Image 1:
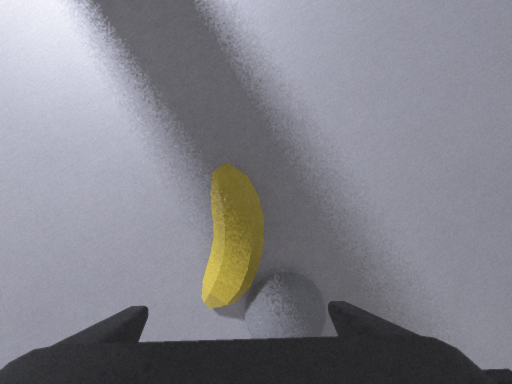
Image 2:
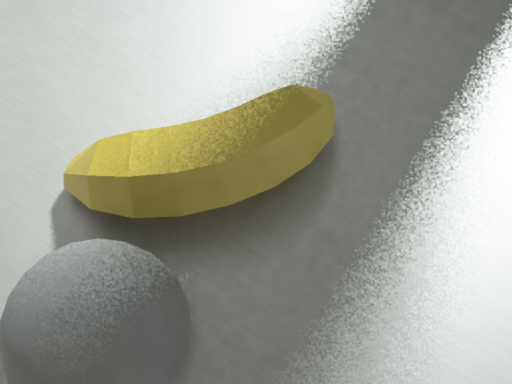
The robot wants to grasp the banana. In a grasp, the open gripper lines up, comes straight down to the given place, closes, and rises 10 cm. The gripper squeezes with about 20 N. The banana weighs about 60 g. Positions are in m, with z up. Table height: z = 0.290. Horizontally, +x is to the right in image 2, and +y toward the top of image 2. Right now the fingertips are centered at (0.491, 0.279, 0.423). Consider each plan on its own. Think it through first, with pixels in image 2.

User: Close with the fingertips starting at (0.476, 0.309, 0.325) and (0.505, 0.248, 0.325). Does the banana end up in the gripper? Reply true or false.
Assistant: Open fingertips: (174, 54) and (260, 221)
Their height above the table: 0.035 m
Way in: clear.
Between the pads: nothing. They close 0.005 m short of it.
Answer: false

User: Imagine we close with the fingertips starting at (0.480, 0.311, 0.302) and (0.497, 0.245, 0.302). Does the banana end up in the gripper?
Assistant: Open fingertips: (191, 88) and (233, 253)
Their height above the table: 0.012 m
Way in: clear.
The fingers overlap it by 0.018 m from their tips.
Width at the pads: 0.034 m
Once gripped, the pads press on it head-on.
Weight: about 60 g
Center of mass: (211, 154), 0.003 m horizontally from the middle of where it's gripped
The pads can hold that.
Answer: Yes
